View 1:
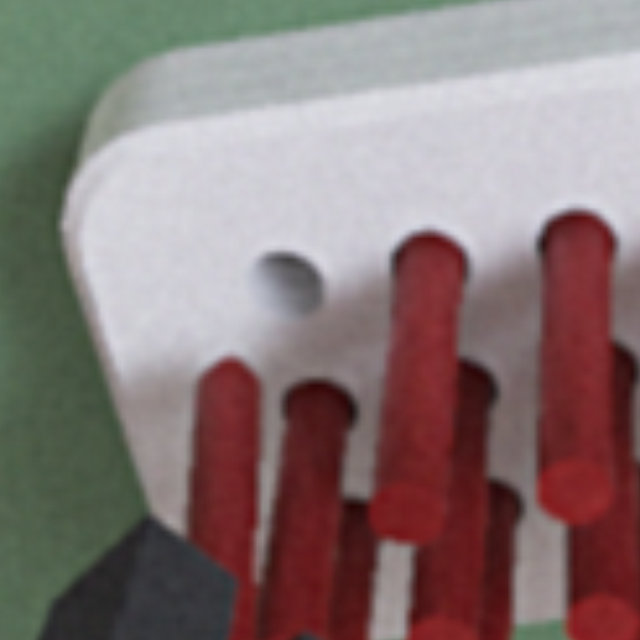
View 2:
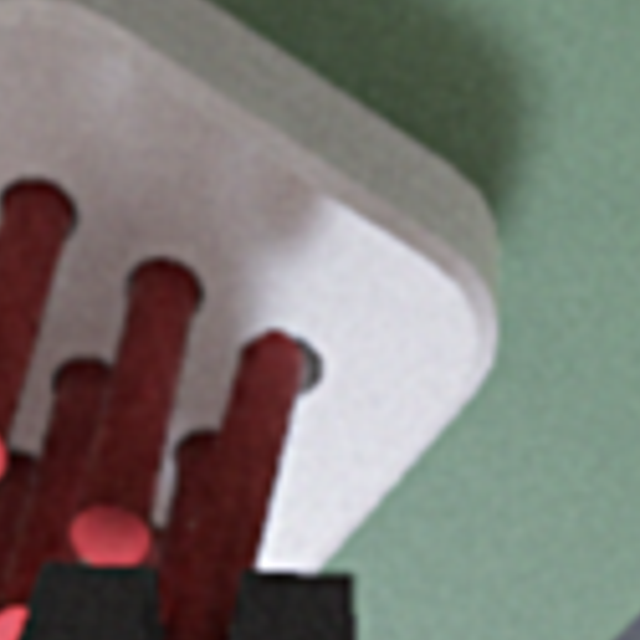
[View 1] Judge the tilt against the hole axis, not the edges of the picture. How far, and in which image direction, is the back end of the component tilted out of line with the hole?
4° to the right

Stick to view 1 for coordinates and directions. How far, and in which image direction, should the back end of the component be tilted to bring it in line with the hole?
4° to the left

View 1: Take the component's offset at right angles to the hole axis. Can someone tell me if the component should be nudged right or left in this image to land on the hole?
It should be nudged right.

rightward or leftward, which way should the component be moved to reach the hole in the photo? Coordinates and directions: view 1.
rightward

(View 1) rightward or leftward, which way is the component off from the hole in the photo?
leftward

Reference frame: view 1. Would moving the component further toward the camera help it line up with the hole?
Yes

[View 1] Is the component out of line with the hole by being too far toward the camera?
No

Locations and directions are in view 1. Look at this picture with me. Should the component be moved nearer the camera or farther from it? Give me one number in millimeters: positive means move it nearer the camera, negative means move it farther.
+5 mm
